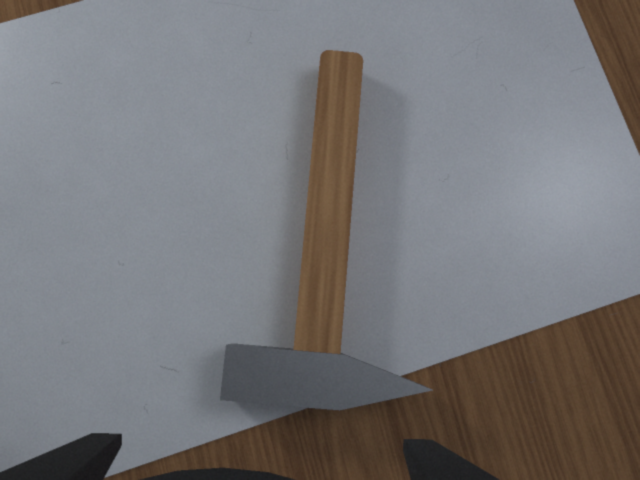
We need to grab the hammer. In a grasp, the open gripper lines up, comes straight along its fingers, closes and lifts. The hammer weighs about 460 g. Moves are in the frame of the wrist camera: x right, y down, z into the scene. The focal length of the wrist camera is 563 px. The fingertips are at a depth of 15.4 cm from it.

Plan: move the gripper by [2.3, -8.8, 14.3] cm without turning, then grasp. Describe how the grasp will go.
It swings in the fingers, since they grip too far from its center of mass.

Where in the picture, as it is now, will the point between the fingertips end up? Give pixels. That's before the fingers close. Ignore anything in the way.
[333, 179]
